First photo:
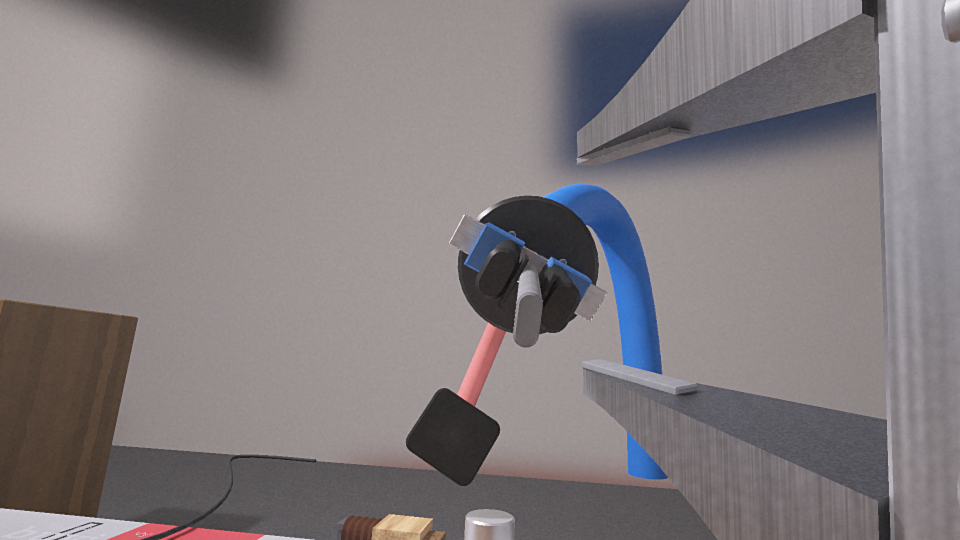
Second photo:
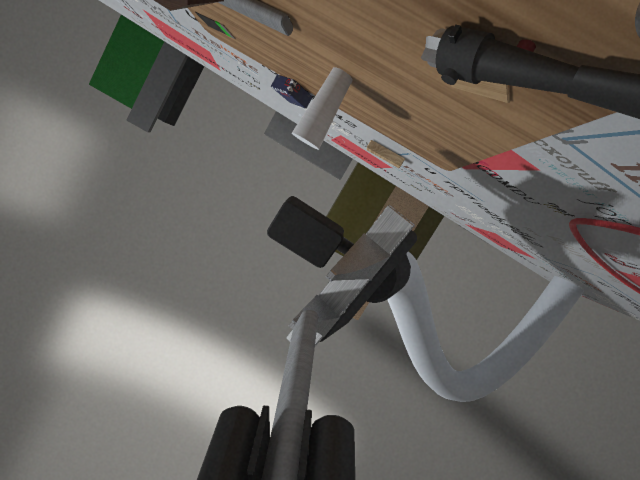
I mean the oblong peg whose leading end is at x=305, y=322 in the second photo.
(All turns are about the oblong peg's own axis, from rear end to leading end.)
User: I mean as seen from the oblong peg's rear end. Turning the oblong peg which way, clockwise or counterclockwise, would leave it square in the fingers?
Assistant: counterclockwise

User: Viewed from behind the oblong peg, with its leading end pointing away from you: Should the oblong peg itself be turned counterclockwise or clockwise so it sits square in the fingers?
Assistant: counterclockwise

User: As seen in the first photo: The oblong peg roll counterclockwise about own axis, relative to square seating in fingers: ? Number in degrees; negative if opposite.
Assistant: 21.9
